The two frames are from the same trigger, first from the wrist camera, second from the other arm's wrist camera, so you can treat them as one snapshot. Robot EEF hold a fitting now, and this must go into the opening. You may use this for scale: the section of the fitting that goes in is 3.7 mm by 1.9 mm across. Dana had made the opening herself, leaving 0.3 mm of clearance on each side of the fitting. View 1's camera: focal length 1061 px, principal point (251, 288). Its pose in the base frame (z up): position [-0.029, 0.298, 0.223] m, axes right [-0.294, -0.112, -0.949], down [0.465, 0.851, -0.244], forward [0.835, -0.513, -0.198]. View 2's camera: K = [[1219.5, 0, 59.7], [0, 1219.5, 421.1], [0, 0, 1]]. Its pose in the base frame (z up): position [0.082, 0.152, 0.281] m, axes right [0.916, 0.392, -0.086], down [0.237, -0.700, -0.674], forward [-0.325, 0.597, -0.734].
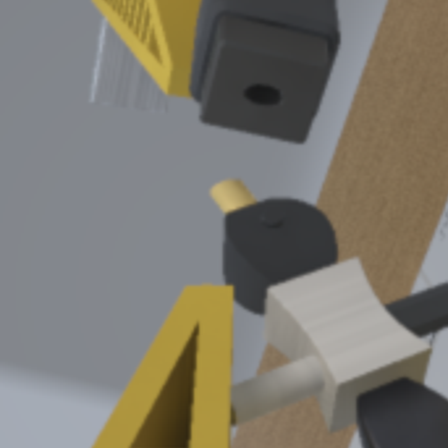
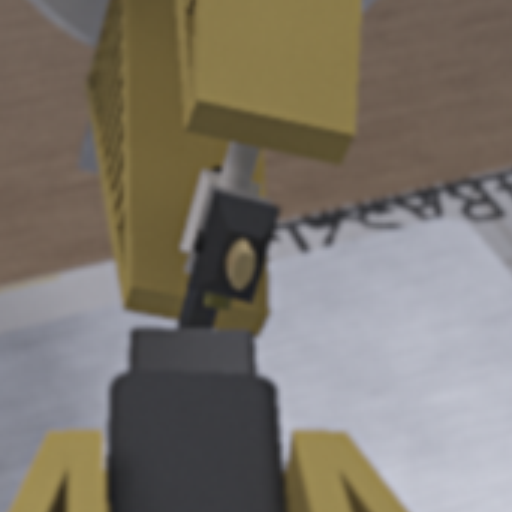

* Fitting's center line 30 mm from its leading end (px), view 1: (385, 396)
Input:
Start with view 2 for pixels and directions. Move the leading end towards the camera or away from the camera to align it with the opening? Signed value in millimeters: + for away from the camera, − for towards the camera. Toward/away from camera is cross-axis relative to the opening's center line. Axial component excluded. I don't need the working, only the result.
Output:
2.1
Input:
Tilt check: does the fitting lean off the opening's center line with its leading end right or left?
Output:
Right
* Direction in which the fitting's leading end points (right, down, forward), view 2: [-0.05, 0.32, -0.95]
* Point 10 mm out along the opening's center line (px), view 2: (186, 298)
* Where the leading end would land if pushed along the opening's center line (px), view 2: (248, 356)
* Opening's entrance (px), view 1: (263, 95)
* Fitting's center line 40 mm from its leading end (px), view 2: (213, 203)
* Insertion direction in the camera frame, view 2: [-0.06, 0.74, -0.67]
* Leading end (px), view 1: (225, 187)
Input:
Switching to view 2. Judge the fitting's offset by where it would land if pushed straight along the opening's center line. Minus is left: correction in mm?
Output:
-5.3 mm
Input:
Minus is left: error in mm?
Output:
5.3 mm
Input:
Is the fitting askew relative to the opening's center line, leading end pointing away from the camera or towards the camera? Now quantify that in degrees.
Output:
Towards, 29.1°
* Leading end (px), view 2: (243, 269)
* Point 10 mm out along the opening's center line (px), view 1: (263, 145)
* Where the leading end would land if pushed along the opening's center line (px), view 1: (228, 129)
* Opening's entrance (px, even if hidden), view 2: (187, 376)
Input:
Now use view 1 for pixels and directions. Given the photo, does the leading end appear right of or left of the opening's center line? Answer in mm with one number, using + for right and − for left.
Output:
-3.7
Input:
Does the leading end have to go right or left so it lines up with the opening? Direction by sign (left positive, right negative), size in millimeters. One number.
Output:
-3.7
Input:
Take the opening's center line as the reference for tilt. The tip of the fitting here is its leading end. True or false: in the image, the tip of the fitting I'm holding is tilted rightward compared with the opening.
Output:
False
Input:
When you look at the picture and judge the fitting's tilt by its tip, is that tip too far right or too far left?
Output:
The tip is too far left.
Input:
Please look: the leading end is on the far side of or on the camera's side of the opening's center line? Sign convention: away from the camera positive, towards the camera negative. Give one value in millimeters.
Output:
4.3
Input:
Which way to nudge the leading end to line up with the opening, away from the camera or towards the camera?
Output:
Towards
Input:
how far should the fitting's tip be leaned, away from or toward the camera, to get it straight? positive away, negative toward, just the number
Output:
+6.7°
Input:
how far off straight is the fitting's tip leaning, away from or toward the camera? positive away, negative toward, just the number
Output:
-6.7°
